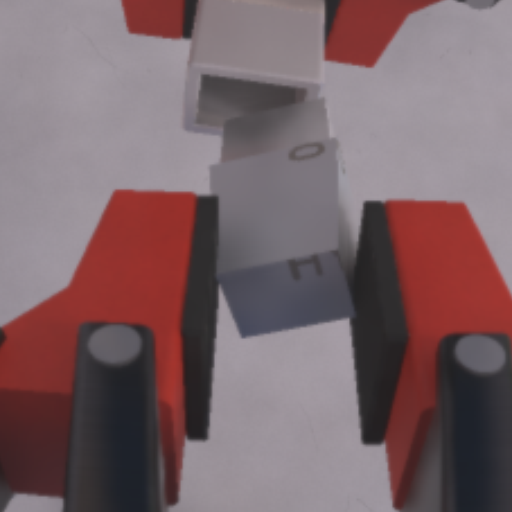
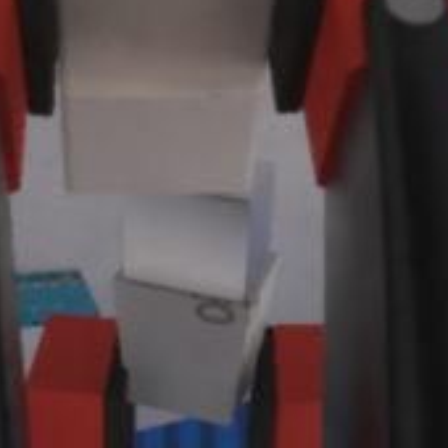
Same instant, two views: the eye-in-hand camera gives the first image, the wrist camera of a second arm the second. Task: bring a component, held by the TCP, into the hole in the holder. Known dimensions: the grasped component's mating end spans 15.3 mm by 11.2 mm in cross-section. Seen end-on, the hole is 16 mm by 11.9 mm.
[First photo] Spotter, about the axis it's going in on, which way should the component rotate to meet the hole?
Clockwise
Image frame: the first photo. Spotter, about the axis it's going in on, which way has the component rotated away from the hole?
Counterclockwise
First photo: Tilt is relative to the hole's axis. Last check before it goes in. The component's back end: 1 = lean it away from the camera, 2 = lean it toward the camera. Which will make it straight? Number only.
1
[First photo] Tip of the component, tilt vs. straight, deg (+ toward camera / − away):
-20°
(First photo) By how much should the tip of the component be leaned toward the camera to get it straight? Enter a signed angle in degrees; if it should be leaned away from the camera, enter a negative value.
20°
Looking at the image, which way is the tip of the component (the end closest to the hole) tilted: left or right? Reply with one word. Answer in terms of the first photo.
left
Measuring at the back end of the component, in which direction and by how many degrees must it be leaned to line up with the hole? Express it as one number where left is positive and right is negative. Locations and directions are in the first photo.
+2°
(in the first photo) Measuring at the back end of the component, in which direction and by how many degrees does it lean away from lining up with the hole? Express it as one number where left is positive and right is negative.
-2°
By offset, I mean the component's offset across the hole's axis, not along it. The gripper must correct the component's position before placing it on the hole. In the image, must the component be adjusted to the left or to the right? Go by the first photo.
To the left
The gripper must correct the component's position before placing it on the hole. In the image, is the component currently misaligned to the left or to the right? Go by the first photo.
To the right
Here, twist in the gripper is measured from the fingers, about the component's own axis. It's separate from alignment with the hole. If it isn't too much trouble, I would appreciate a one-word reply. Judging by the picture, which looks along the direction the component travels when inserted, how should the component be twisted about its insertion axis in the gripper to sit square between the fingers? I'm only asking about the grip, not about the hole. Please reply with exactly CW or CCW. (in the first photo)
CW
